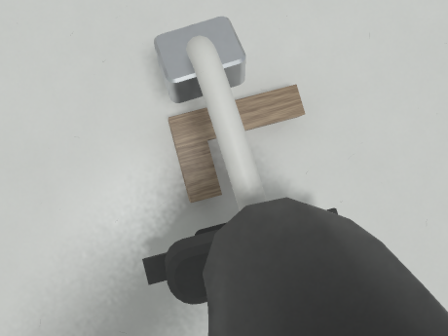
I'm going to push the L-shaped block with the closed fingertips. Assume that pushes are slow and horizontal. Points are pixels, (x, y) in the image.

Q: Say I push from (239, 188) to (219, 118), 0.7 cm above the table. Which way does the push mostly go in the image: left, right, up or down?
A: up

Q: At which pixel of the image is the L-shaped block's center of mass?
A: (224, 133)

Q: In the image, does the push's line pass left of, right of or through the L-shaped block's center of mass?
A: Through it

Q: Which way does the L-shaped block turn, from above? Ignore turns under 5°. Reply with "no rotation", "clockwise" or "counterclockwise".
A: no rotation
